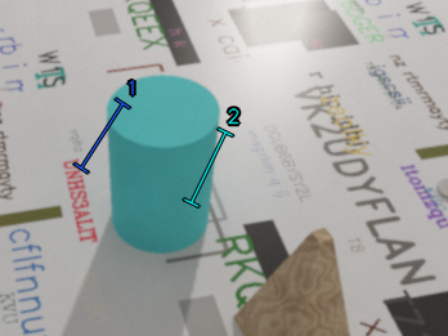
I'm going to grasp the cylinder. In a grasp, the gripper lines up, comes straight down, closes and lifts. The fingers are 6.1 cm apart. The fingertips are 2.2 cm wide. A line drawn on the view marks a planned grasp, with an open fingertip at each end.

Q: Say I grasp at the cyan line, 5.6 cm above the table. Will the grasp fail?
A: Yes
